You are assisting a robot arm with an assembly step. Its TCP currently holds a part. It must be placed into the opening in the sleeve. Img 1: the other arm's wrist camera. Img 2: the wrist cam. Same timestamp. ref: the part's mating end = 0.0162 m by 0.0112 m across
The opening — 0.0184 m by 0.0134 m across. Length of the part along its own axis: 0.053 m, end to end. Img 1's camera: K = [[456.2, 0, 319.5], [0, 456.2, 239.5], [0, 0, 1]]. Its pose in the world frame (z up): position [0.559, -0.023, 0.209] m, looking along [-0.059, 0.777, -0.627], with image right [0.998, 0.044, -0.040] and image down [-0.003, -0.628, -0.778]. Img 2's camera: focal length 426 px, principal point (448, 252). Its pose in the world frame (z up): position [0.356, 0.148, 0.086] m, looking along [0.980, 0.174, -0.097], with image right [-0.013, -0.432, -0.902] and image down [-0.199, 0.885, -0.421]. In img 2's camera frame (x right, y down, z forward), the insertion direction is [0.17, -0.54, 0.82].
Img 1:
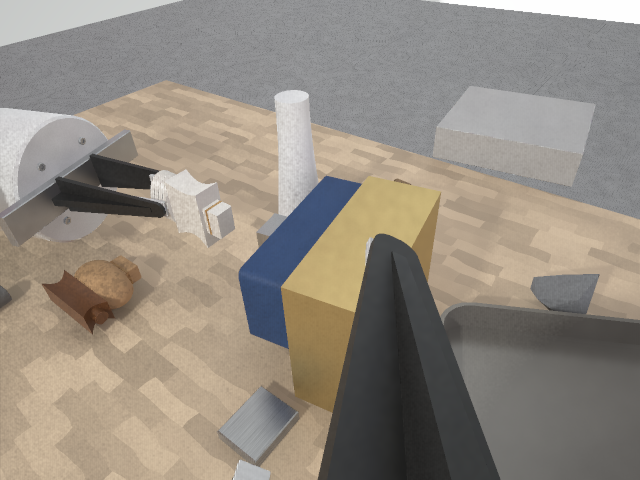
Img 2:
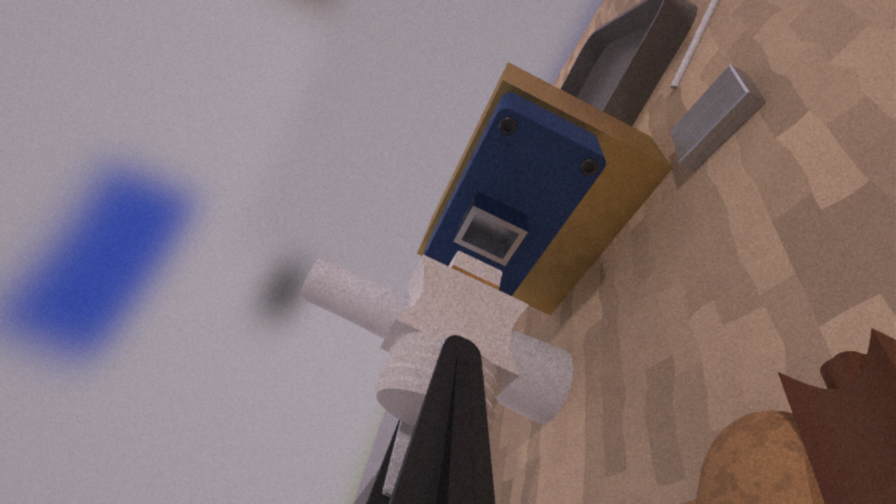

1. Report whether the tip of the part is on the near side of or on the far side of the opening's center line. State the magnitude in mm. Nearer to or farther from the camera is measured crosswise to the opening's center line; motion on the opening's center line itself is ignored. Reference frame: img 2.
Near side, 2 mm
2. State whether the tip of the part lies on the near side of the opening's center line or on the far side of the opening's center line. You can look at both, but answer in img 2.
Near side
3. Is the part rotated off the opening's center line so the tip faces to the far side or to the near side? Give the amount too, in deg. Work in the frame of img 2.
Near side, 9°
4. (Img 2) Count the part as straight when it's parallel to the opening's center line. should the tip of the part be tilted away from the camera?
yes
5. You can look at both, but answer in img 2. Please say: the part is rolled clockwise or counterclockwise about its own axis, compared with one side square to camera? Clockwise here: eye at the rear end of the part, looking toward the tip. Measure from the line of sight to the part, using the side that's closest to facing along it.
Clockwise
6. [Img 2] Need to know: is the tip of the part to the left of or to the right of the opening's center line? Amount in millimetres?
Left, 4 mm
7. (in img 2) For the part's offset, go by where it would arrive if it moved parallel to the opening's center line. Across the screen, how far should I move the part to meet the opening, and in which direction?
4 mm to the right
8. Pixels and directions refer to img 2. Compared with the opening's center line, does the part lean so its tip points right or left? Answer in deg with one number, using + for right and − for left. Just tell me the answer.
+3
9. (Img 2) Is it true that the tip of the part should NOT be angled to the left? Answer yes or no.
no
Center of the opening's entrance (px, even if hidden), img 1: (268, 239)
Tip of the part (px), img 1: (226, 222)
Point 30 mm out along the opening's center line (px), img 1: (222, 226)
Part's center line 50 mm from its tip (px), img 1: (167, 194)
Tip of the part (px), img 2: (473, 270)
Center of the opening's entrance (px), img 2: (489, 237)
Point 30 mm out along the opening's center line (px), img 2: (481, 284)
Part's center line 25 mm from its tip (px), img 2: (456, 329)
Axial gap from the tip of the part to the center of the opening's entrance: 26 mm
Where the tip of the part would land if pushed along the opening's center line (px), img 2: (481, 231)
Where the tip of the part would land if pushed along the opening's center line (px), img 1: (266, 234)
